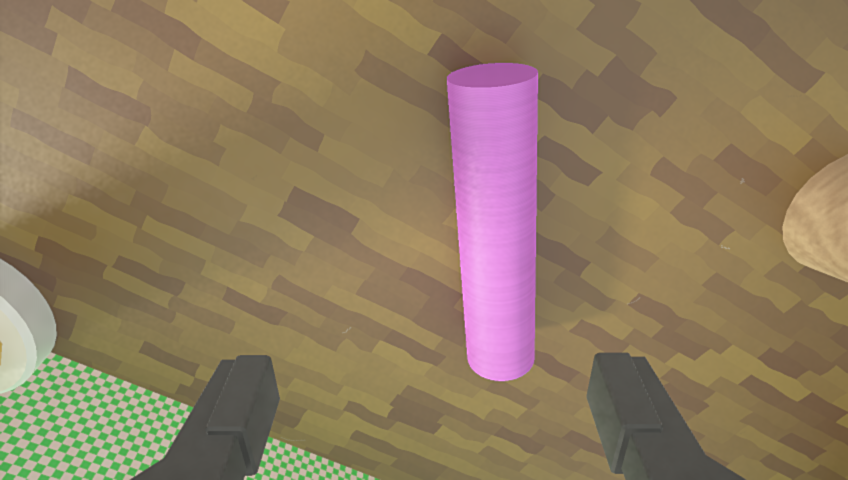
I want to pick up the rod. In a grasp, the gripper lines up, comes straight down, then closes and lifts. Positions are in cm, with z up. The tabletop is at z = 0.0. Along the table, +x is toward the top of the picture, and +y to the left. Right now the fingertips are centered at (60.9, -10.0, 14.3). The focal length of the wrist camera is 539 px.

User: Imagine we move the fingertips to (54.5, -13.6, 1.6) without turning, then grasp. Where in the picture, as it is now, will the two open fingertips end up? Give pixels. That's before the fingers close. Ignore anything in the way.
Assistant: (440, 276) and (574, 275)

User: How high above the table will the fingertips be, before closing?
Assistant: 1.6 cm

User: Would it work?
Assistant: Yes.

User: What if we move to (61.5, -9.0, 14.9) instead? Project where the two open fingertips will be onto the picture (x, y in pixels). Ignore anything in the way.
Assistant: (215, 376) and (551, 374)

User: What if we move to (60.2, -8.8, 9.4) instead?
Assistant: (279, 270) and (498, 268)

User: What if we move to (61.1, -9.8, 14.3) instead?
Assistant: (266, 369) and (583, 367)

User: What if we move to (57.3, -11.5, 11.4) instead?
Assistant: (375, 392) and (597, 391)

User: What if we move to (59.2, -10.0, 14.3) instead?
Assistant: (287, 435) and (576, 433)
